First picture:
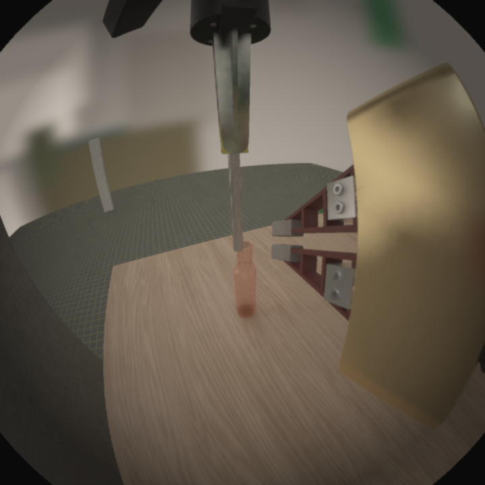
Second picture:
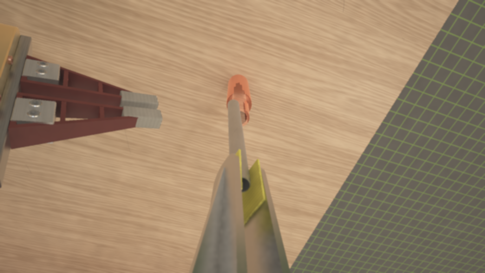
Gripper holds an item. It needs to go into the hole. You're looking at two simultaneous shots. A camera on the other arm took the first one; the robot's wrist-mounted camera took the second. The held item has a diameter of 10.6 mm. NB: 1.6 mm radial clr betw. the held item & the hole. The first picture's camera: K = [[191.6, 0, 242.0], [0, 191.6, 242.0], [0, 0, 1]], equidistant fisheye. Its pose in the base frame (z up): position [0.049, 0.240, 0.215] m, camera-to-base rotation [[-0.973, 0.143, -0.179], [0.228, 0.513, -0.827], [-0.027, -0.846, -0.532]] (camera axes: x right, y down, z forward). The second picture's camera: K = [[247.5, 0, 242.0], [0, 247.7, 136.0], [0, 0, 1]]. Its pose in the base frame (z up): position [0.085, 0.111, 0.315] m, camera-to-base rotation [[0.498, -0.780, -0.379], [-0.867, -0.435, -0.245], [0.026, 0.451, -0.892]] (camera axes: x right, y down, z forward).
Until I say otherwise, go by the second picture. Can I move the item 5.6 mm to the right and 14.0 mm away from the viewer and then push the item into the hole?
Not yet. Swing the item's rear end 2° to the left, pivoting on its tip. Then make that move, and push it straight in.
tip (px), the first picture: (238, 249)
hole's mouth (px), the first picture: (244, 244)
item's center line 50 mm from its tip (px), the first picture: (236, 203)
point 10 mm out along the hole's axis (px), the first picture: (244, 237)
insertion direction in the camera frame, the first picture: [0.03, 0.85, 0.53]
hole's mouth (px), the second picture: (239, 117)
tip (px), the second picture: (233, 105)
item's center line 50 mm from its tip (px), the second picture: (235, 129)
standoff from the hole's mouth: 3.3 mm
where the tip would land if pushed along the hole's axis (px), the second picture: (233, 103)
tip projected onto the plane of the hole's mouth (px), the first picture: (238, 251)
